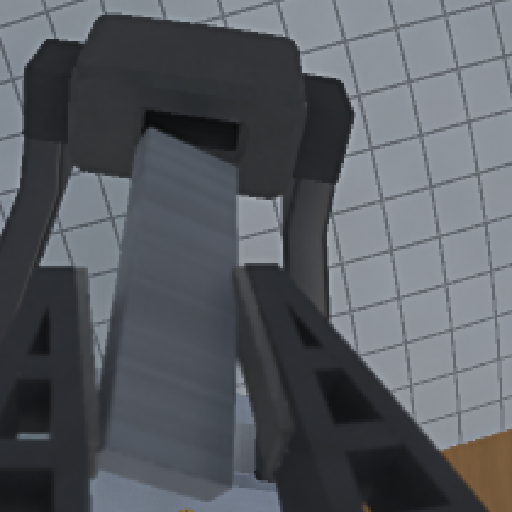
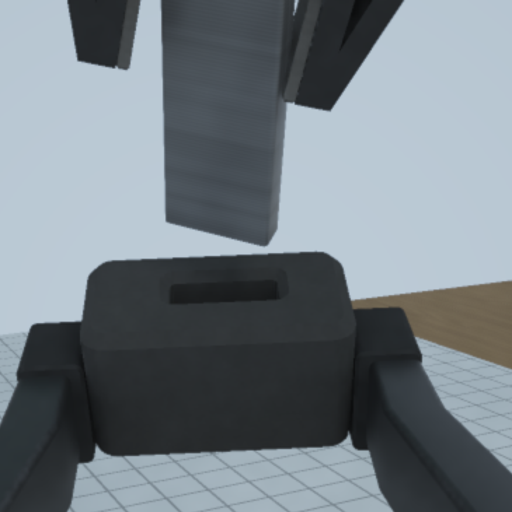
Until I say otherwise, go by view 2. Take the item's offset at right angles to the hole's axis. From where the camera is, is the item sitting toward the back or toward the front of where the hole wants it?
back

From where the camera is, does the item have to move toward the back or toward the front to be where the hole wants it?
front

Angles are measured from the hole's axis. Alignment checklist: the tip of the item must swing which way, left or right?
right

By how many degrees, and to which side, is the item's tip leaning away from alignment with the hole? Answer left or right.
3 degrees, left

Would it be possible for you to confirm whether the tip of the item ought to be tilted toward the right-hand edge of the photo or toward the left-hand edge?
It ought to be tilted toward the right-hand edge.

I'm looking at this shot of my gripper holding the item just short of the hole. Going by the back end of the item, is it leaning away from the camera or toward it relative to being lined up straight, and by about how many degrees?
Toward the camera, 5°

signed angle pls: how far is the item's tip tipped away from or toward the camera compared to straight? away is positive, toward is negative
+5°

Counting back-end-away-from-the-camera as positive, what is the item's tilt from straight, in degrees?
-5 degrees

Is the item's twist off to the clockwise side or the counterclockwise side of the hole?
clockwise

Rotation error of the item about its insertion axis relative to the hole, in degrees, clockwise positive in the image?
+23

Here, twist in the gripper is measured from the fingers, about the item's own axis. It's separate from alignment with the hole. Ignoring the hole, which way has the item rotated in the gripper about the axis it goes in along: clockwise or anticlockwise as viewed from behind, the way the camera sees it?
clockwise
